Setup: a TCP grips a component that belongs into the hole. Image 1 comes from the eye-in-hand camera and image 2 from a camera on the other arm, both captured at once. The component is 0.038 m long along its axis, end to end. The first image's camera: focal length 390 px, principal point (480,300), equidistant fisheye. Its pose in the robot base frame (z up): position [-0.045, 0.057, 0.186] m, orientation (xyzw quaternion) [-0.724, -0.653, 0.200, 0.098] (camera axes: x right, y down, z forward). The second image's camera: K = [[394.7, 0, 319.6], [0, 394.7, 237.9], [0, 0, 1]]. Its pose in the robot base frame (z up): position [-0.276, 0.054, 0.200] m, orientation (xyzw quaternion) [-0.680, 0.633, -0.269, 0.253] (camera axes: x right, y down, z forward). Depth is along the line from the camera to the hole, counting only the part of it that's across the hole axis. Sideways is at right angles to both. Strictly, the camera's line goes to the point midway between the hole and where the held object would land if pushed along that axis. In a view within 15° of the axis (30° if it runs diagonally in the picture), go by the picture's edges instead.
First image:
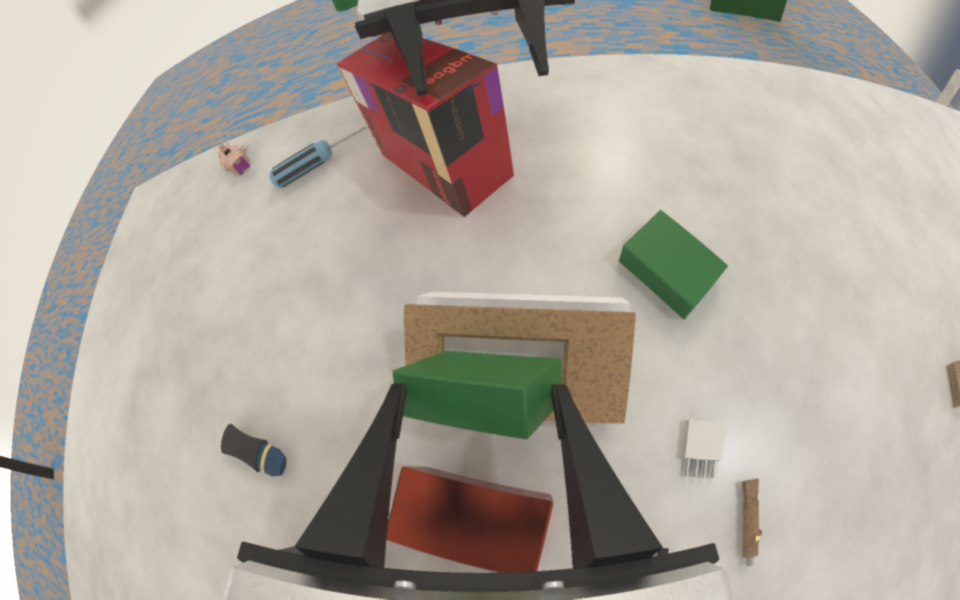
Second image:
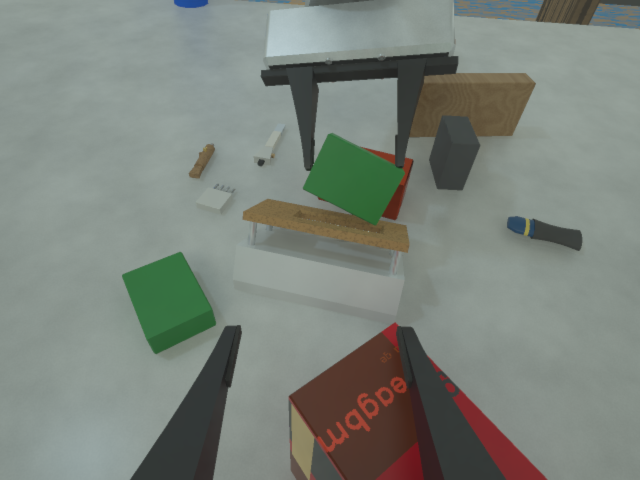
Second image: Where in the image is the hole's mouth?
(339,221)
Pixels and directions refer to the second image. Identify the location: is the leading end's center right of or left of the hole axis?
Left
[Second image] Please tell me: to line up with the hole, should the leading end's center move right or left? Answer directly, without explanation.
Right
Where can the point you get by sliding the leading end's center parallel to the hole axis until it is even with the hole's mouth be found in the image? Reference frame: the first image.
(504,367)
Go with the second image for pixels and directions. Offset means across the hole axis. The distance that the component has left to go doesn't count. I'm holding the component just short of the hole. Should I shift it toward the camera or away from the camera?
I should shift it toward the camera.
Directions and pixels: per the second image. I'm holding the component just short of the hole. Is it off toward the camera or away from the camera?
It's off away from the camera.
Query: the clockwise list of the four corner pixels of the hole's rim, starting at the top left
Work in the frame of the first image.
(440,337), (564,343), (561,387), (441,379)
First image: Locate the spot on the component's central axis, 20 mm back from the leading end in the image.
(478,388)
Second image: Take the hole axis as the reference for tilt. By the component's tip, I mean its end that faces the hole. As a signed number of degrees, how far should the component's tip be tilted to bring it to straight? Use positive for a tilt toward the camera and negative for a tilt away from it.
+2°
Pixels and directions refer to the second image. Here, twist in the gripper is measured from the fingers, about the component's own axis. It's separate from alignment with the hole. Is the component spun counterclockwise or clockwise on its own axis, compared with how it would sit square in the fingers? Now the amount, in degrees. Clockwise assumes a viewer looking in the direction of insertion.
3 deg counterclockwise
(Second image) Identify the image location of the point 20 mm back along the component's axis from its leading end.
(353,177)
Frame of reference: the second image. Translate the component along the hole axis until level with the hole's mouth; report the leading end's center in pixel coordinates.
(337,219)
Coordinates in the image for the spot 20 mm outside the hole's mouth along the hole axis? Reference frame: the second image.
(344,191)
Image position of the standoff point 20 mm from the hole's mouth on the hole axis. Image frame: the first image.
(493,376)
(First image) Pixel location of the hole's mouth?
(500,362)
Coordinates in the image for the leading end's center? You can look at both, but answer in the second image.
(339,204)
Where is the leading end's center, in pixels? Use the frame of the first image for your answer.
(501,374)
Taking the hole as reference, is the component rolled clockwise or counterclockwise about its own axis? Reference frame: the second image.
Counterclockwise
